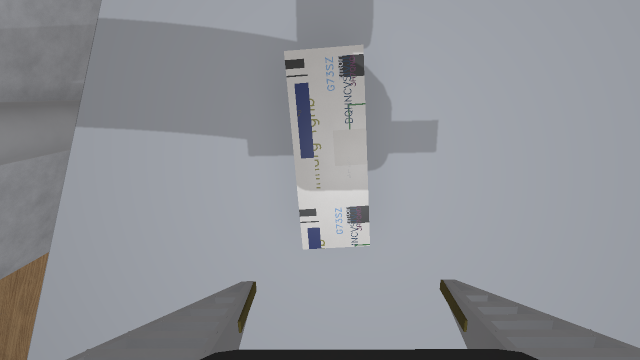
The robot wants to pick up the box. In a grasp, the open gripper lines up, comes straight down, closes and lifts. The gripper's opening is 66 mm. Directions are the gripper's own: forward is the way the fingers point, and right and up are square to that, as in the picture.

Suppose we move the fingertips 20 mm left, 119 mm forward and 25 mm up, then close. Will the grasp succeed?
No

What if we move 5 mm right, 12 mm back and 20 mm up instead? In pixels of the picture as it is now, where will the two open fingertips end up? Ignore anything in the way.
[258, 251] and [475, 249]

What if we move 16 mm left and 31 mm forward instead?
[237, 246] and [380, 244]

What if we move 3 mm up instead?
[255, 278] and [440, 276]

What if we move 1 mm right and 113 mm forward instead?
[292, 191] and [385, 190]

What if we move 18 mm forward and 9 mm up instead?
[264, 242] and [426, 240]

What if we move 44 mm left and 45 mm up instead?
[113, 167] and [313, 163]
